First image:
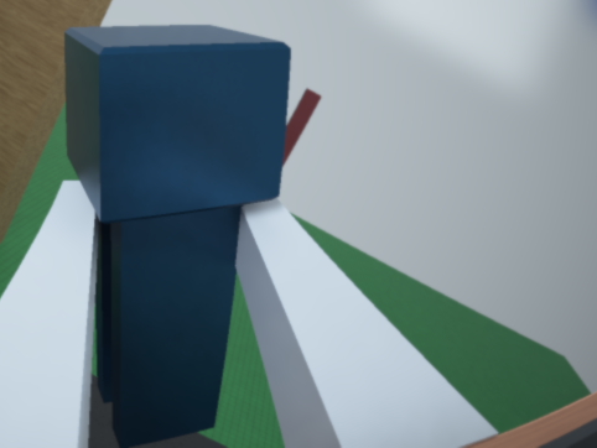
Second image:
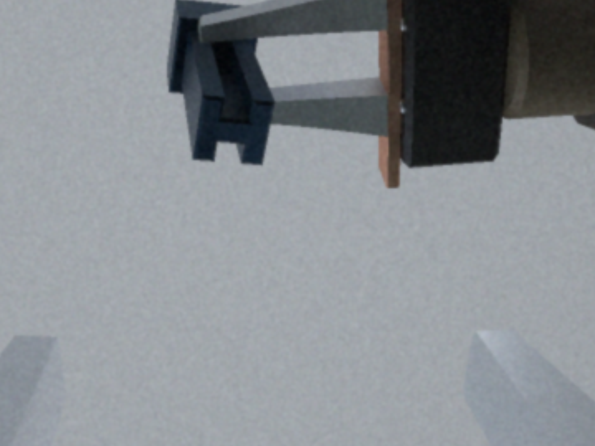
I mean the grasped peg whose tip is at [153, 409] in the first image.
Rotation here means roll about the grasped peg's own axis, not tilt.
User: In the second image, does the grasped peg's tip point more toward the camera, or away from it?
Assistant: Toward
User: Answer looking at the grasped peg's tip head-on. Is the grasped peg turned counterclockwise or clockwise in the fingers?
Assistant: Clockwise
